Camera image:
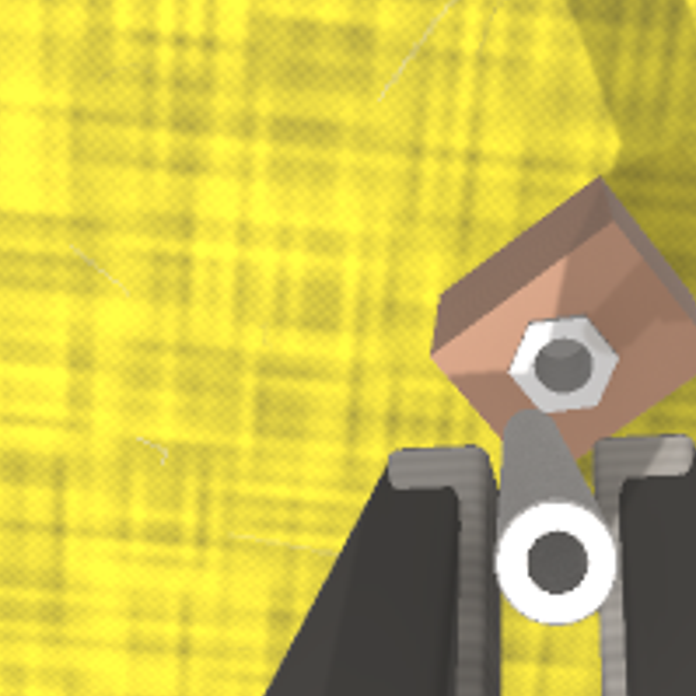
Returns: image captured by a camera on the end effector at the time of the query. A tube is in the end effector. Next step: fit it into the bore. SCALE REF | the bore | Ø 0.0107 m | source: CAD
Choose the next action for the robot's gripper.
Swing the tube's tail end 20.9° farther from the camera, pivoting on its tip. Shift the tube 6 mm right and 1 mm farther from the camera. Then slide it straight in.
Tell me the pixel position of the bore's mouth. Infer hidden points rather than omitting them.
(563, 365)
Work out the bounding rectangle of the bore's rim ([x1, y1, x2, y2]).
[534, 338, 593, 393]
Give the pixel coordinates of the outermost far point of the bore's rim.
(565, 393)
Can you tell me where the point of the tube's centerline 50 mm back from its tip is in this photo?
(538, 472)
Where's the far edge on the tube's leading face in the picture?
(533, 464)
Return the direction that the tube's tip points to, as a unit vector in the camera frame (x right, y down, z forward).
[-0.03, 0.09, 1.00]
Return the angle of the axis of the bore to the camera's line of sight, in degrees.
22.5°
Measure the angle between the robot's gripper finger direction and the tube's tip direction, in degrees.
59.6°
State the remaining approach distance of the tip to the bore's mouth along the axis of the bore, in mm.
31 mm
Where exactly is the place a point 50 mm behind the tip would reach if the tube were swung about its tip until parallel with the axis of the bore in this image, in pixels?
(538, 623)
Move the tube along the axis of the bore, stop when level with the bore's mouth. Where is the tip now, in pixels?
(527, 361)
